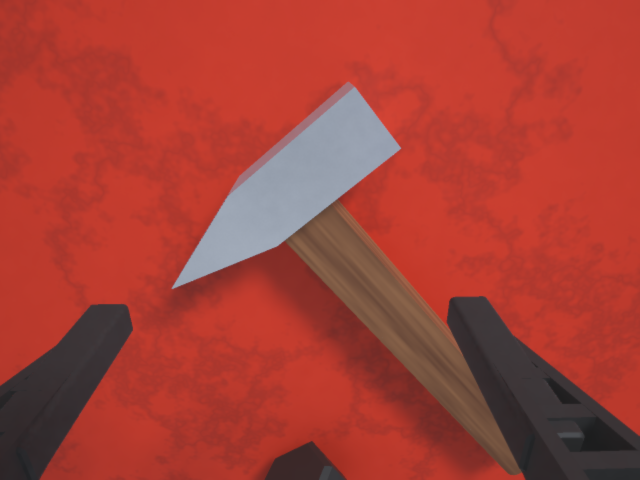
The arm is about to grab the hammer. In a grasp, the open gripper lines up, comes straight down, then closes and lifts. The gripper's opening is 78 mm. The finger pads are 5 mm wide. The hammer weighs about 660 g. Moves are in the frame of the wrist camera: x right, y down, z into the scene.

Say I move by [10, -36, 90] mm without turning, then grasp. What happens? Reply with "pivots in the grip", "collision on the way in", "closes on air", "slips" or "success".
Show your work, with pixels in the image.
Open fingertips: [240, 202] and [410, 199]
Their height above the table: 7 mm
Way in: a finger hits the hammer at [211, 223].
Answer: collision on the way in

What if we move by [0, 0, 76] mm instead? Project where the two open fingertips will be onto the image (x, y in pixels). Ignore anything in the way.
[211, 284] and [393, 280]

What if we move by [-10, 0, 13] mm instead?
[116, 308] and [397, 302]

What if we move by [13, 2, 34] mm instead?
[219, 304] and [456, 299]

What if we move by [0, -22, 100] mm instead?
[223, 234] and [385, 231]
